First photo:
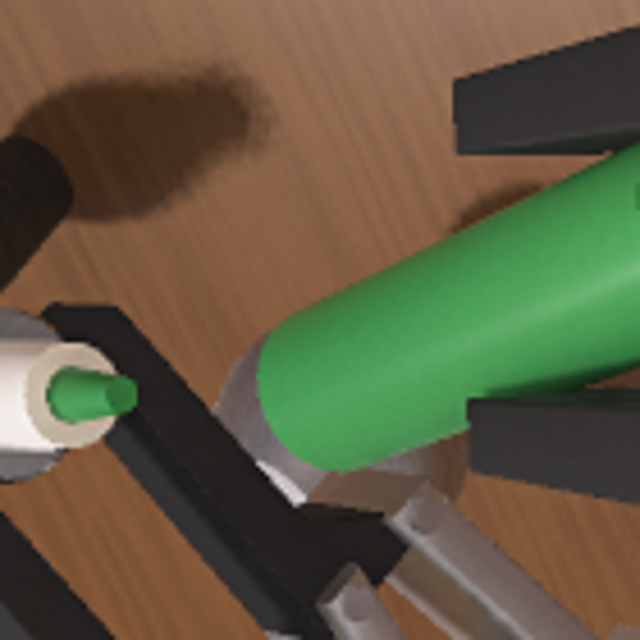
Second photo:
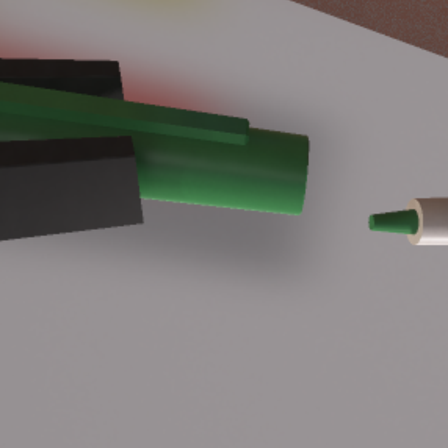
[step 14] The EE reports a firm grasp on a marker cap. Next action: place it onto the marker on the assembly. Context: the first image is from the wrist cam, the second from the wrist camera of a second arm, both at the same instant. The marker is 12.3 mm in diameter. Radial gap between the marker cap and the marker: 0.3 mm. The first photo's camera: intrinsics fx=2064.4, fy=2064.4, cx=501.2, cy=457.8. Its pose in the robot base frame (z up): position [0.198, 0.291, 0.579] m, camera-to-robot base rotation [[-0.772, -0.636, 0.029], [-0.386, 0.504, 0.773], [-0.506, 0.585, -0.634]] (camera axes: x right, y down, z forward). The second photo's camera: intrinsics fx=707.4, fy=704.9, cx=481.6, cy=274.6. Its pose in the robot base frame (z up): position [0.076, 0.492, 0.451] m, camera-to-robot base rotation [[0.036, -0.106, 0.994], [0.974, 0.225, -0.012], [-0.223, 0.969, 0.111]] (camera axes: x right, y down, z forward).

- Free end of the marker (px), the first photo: [121, 394]
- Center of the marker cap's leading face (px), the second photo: [304, 175]
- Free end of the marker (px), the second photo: [371, 222]
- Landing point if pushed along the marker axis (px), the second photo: [384, 177]
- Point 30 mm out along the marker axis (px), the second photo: [235, 224]
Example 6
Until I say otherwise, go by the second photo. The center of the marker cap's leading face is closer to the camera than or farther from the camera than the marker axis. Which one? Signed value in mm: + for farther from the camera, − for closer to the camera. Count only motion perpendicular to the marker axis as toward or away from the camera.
-8.6
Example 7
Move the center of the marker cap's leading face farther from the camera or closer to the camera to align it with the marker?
Farther
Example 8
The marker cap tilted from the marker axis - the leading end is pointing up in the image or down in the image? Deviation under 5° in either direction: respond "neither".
Down
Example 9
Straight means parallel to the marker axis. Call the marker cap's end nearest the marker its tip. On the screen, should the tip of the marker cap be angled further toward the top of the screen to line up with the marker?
Yes
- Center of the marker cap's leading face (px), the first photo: [329, 389]
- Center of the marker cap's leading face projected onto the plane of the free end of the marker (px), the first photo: [236, 390]
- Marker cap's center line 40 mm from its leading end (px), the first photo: [581, 282]
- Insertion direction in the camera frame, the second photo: [0.87, -0.05, 0.48]
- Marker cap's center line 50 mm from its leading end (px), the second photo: [24, 140]
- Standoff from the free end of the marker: 17.5 mm
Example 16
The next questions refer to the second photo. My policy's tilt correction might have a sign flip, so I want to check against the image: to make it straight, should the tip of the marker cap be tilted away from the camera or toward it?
The tip should be tilted away from the camera.
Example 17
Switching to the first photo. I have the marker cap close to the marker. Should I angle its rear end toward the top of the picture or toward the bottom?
Bottom
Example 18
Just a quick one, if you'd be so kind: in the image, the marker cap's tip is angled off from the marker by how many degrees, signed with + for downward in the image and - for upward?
+12°
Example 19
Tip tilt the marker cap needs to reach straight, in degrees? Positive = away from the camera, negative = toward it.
-2°
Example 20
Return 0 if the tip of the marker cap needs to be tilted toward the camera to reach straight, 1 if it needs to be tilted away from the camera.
0
